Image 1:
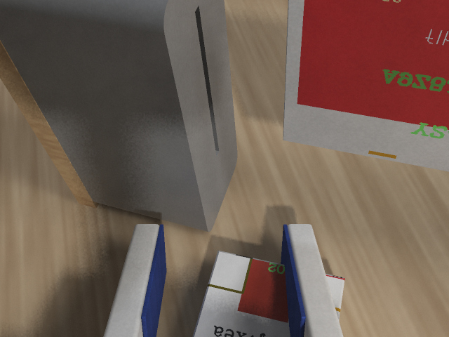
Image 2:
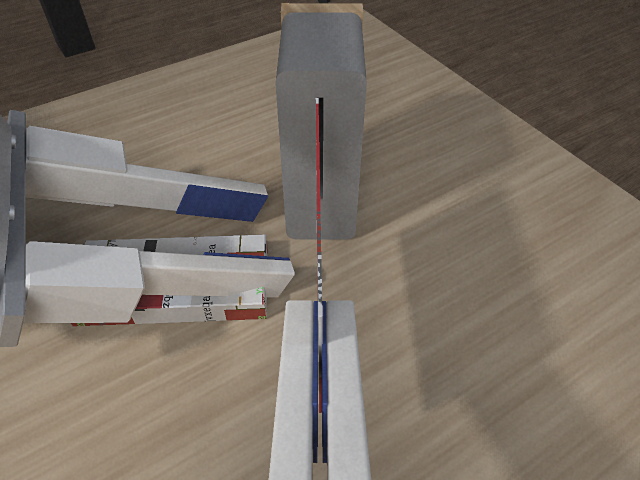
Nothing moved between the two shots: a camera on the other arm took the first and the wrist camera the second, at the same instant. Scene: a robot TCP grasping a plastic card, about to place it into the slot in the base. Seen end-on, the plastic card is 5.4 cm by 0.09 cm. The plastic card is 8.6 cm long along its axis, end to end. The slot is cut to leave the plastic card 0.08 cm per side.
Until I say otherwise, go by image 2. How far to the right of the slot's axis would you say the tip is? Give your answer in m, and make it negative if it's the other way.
-0.0011
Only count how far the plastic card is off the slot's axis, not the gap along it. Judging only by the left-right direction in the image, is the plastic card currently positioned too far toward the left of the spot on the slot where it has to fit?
Yes
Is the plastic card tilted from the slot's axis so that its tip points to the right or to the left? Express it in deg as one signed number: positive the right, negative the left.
-1
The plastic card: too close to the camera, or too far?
Too close
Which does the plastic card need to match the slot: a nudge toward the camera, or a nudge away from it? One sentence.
It needs a nudge away from the camera.
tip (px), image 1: (285, 68)
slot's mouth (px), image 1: (209, 93)
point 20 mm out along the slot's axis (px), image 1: (280, 107)
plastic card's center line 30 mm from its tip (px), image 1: (418, 89)
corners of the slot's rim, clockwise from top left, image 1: (198, 5), (219, 151), (216, 157), (195, 12)
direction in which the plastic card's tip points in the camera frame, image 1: [-0.95, -0.20, 0.23]
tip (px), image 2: (317, 159)
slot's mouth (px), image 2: (320, 154)
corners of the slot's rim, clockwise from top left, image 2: (316, 97), (323, 97), (322, 201), (317, 201)
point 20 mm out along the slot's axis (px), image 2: (319, 187)
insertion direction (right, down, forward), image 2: [0.01, -0.76, 0.65]
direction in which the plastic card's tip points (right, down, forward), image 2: [-0.01, -0.76, 0.65]
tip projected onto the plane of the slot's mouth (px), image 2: (318, 124)
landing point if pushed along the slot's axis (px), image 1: (201, 53)
